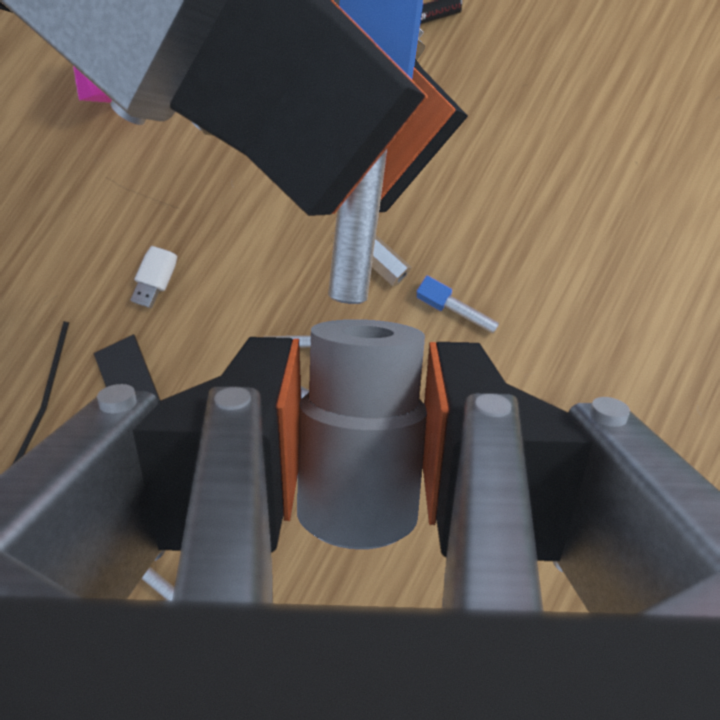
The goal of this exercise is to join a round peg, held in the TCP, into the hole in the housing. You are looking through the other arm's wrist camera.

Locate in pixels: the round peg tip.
[347, 299]
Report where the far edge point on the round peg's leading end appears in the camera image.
[347, 296]
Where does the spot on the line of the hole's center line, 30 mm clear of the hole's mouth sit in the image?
[379, 136]
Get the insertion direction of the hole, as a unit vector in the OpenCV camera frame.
[-0.05, 0.96, 0.28]
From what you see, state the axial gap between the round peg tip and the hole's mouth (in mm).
4.0
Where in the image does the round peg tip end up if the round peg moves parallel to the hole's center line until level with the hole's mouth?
[346, 322]
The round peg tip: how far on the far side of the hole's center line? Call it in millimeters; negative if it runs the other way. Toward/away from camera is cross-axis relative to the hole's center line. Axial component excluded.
5.7
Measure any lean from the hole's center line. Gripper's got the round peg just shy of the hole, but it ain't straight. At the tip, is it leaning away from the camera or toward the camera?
Away
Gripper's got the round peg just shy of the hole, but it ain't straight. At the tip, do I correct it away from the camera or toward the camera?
Toward
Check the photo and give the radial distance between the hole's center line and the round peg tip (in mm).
6.8
